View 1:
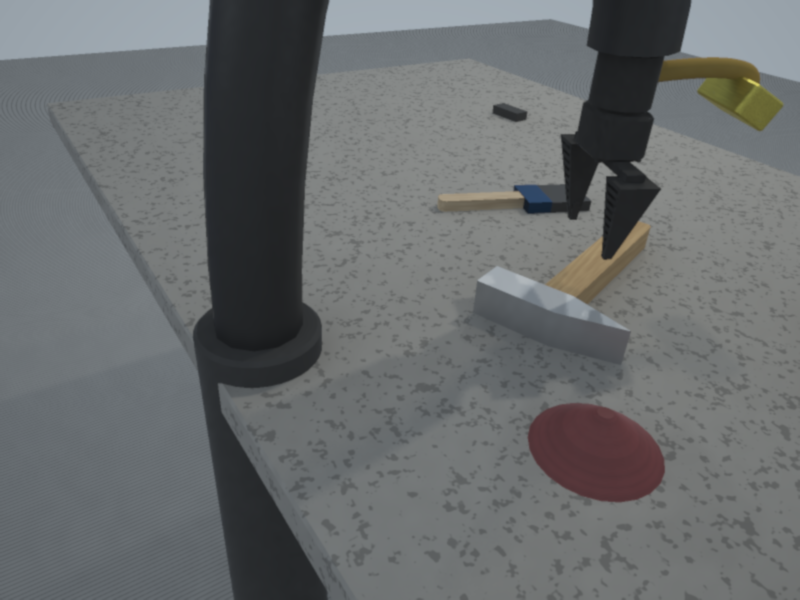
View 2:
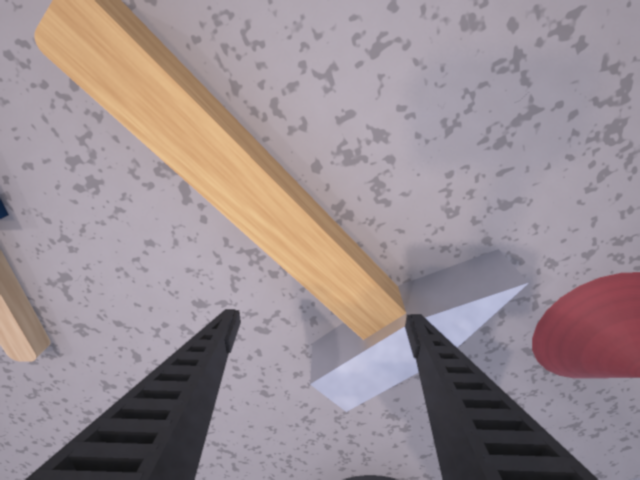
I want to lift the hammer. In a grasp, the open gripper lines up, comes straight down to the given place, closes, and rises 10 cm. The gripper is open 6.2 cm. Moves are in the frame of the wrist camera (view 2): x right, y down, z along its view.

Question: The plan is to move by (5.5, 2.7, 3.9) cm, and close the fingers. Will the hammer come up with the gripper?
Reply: No
